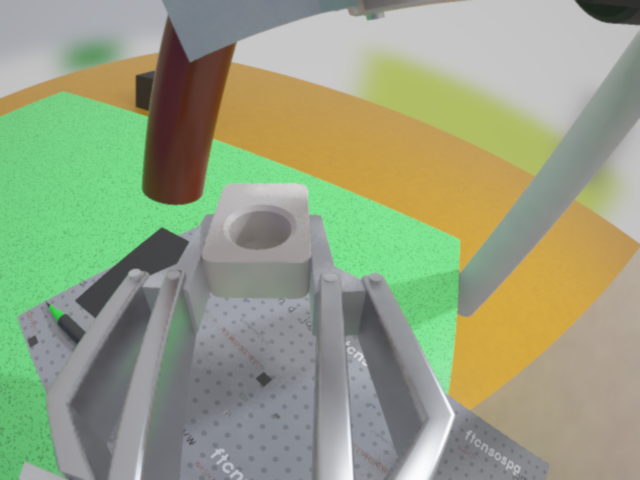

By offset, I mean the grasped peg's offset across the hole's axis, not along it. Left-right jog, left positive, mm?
-33 mm
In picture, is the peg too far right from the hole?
No
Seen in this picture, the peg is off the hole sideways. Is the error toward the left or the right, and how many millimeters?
Toward the left, 33 mm
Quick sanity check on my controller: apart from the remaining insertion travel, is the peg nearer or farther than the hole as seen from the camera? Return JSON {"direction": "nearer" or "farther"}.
{"direction": "farther"}
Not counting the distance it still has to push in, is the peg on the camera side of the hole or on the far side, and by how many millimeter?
On the far side, 12 mm.
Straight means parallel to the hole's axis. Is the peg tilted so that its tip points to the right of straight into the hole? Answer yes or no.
no
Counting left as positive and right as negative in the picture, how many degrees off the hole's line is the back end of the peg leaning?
-16°
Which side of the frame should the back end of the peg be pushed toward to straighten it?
Left
